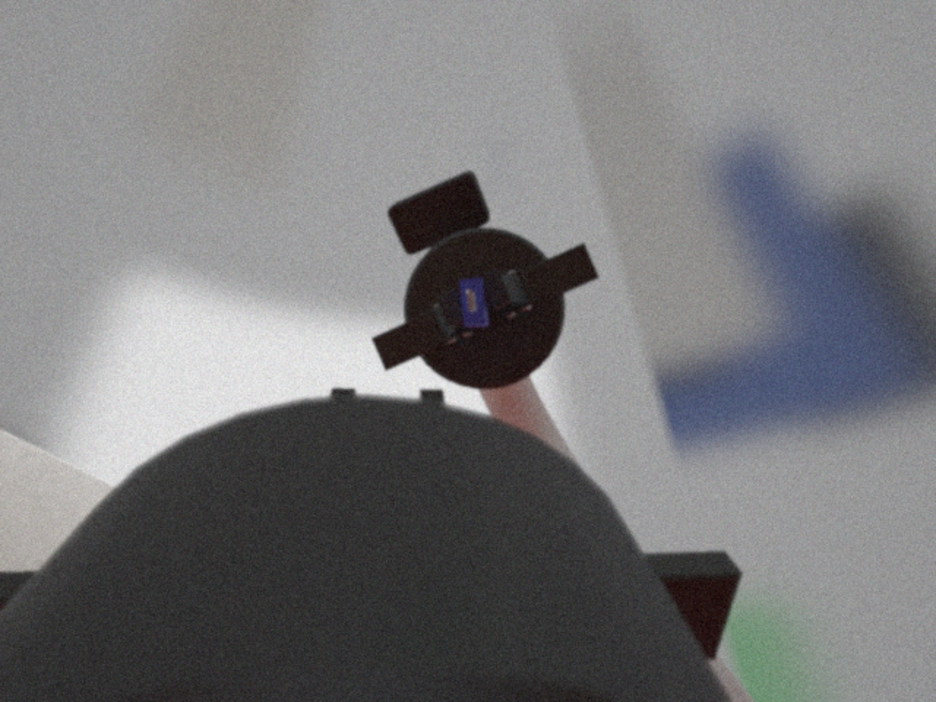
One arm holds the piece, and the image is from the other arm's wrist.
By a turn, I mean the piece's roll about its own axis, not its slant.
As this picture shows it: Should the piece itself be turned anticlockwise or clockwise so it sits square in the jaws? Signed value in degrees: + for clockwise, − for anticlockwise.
-17.3
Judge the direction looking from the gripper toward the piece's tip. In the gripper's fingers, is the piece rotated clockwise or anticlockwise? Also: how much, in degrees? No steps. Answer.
anticlockwise, 17.3°
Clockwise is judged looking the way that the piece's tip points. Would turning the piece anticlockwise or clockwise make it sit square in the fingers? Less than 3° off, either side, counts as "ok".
clockwise
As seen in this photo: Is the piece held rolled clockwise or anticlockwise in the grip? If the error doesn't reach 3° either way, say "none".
clockwise
